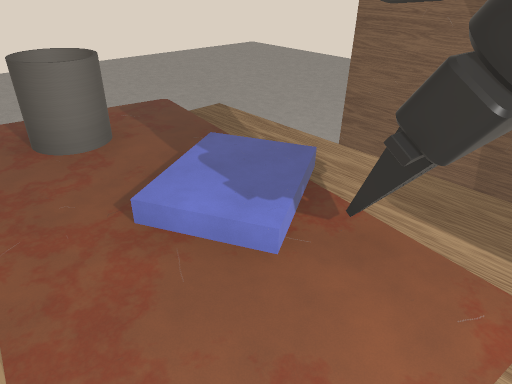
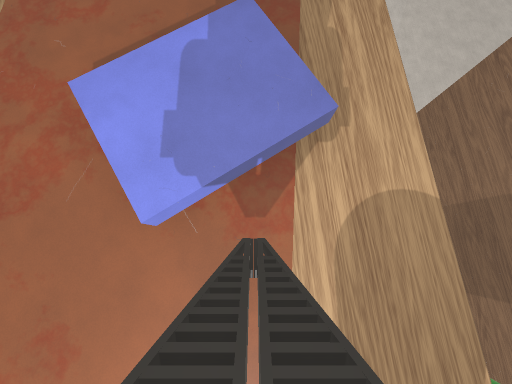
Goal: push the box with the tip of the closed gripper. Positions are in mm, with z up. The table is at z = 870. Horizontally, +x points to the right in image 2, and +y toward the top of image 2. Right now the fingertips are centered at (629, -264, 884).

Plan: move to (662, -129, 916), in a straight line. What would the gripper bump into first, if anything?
Nothing

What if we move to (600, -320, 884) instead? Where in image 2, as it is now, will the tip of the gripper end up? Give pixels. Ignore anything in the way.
(198, 350)

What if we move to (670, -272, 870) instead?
(318, 255)
